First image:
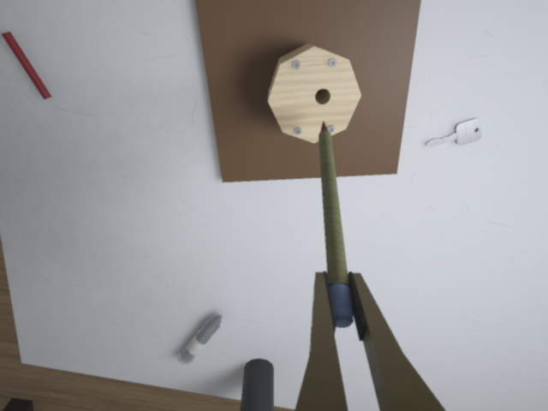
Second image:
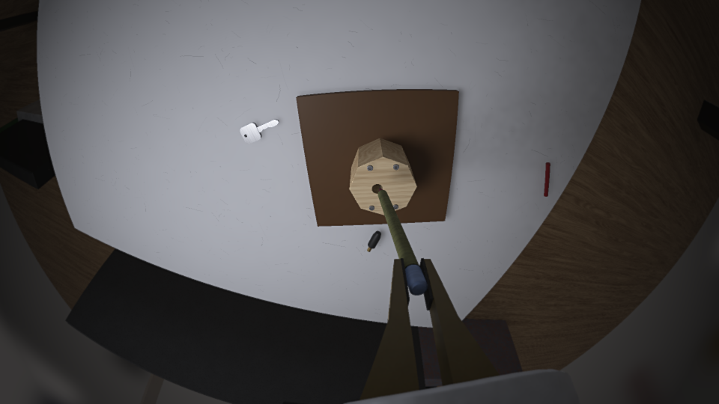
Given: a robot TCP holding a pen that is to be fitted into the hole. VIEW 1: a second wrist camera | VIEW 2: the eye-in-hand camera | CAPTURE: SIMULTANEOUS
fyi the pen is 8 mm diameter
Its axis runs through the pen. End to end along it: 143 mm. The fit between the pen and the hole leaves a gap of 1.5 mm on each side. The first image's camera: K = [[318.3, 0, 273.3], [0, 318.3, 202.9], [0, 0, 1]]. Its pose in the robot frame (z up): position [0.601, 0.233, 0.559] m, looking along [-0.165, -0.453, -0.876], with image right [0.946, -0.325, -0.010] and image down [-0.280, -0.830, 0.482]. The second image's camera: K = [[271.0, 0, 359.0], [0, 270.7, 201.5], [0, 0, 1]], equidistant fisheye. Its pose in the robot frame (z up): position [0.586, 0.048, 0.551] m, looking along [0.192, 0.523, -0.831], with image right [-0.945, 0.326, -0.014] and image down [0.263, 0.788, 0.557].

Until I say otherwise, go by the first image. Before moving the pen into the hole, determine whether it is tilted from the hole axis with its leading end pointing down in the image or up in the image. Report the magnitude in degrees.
up, 14°
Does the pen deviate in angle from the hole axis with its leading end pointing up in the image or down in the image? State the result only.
up
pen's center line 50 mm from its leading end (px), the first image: [327, 165]
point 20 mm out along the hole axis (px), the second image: [378, 200]
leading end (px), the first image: [323, 121]
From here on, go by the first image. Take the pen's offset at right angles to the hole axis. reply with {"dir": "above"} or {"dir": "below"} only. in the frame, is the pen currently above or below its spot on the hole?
{"dir": "below"}
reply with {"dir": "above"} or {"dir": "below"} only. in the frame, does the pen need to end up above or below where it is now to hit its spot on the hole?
{"dir": "above"}
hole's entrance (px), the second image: [377, 188]
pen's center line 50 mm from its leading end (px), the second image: [387, 208]
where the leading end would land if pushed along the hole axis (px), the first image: [320, 114]
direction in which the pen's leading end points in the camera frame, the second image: [-0.05, -0.34, 0.94]
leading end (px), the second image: [379, 187]
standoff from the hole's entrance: 20 mm
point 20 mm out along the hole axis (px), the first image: [326, 102]
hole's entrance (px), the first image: [322, 96]
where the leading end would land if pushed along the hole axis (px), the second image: [378, 177]
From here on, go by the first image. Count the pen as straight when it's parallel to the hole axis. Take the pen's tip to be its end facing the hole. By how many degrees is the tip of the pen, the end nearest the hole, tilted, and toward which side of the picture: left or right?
3° to the right
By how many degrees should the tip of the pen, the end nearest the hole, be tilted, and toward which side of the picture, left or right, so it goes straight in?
3° to the left
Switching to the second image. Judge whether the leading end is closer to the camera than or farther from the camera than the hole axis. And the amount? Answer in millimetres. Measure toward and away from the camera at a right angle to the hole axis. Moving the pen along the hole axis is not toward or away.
closer, 13 mm
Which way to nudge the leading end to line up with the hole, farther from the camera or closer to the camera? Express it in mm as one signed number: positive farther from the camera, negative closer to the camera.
13
